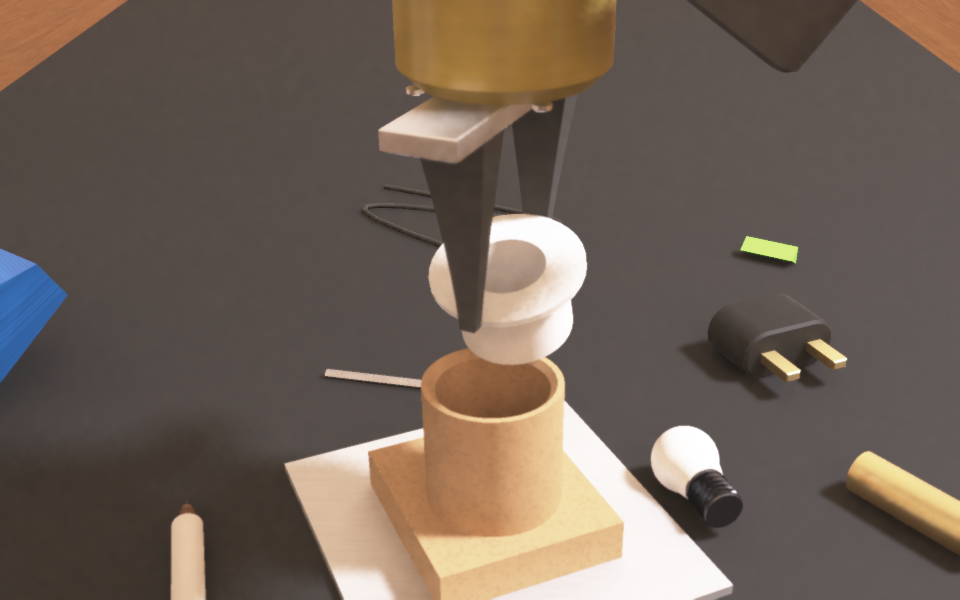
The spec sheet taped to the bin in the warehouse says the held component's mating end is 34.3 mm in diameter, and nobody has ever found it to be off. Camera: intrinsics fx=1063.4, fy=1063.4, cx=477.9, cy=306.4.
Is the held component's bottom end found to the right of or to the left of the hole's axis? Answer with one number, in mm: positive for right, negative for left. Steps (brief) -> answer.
Bottom at (516, 323), hole at (492, 381)
Gap along the axis ≈ 11.4 mm
Pushed straight in, it lands at (517, 355)
Its miss has a component of 24.5 px right
Scale that way ≈ 3.27 px/mm
Offset = 24.5 / 3.27 = 7.5 mm
Answer: 7.5
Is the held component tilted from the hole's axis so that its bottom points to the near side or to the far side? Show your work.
If it were straight, the held component would be seen about 61° from end-on
It's seen about 45° from end-on
Its top leans 61 - 45 = 16° to the near side, so its bottom points to the far side
Answer: Far side
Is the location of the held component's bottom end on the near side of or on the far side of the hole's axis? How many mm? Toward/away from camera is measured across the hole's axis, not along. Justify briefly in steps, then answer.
Bottom at (516, 323), hole at (492, 381)
Gap along the axis ≈ 11.4 mm
Pushed straight in, it lands at (517, 355)
Its miss has a component of 26.6 px to the far side
Scale that way ≈ 1.71 px/mm
Offset = 26.6 / 1.71 = 15.6 mm
Answer: Far side, 15.6 mm
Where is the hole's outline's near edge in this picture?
(492, 414)
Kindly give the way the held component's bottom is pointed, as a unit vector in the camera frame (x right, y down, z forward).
[0.15, 0.71, 0.69]
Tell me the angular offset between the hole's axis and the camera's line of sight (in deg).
58 degrees
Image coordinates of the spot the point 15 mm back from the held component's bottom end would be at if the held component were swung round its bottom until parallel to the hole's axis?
(516, 279)
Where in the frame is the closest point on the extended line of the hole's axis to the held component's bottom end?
(492, 349)
